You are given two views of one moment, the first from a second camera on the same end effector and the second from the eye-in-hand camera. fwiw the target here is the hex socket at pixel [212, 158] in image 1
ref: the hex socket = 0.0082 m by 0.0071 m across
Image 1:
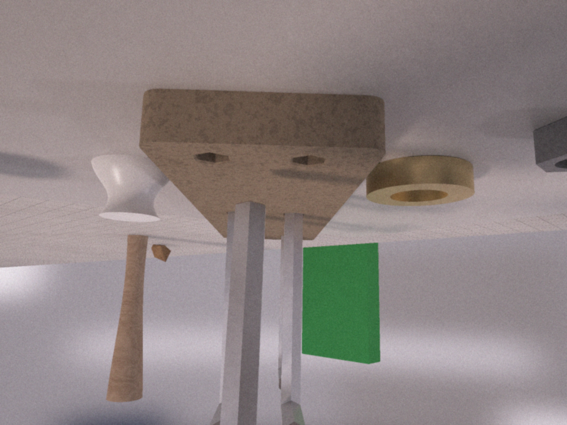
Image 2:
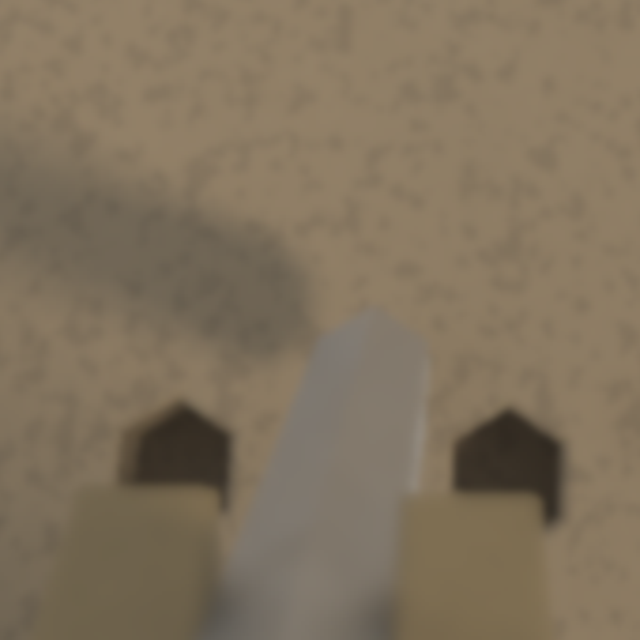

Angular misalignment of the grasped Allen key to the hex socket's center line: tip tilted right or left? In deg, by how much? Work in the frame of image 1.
Right, 2°
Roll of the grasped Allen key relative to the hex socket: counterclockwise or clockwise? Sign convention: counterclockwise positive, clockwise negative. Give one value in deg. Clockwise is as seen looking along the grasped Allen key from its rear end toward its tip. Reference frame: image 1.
0
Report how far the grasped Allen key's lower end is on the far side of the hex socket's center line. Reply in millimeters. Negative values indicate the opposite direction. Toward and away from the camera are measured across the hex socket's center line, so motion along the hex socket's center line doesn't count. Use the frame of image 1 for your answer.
4.6
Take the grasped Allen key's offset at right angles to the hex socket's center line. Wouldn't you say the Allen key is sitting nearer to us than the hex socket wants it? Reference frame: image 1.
No
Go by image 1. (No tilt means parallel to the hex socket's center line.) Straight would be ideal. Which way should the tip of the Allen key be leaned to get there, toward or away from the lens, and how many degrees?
Toward the lens, 12°
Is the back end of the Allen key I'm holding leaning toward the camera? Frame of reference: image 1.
Yes.
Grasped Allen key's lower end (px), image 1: (250, 206)
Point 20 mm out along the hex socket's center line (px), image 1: (207, 250)
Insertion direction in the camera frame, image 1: [0.02, -0.98, 0.18]
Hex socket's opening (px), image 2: (507, 478)
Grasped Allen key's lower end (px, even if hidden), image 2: (372, 373)
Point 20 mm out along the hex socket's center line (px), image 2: (511, 483)
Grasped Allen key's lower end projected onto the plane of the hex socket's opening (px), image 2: (378, 377)
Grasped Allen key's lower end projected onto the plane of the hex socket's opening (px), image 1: (252, 167)
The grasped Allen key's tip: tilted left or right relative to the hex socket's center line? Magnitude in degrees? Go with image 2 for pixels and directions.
0°
